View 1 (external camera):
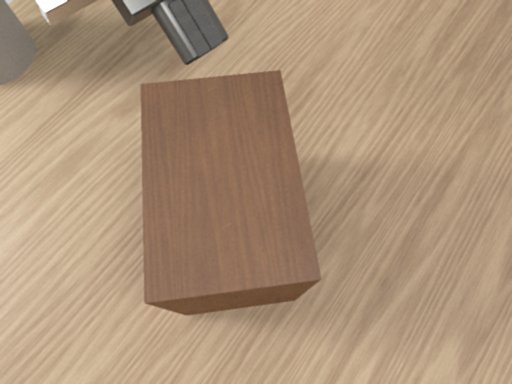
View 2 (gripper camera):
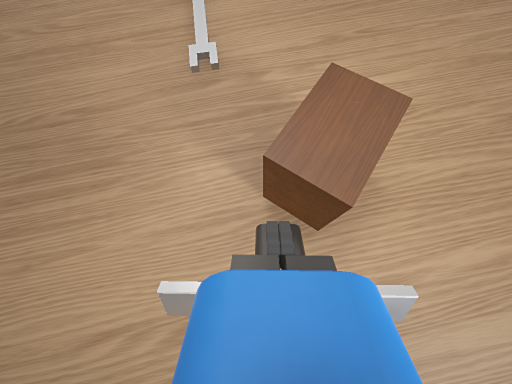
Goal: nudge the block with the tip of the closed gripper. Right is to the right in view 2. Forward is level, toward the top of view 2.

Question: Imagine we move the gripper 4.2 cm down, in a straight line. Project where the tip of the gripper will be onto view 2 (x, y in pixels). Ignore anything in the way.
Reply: (274, 237)

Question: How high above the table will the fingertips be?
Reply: 2.5 cm

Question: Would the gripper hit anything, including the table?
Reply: No.

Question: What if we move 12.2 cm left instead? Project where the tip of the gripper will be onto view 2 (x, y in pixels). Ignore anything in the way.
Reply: (91, 229)

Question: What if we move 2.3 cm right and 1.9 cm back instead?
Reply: (317, 260)

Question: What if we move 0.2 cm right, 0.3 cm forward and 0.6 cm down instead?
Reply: (279, 225)

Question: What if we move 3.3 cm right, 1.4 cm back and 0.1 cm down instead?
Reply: (331, 251)
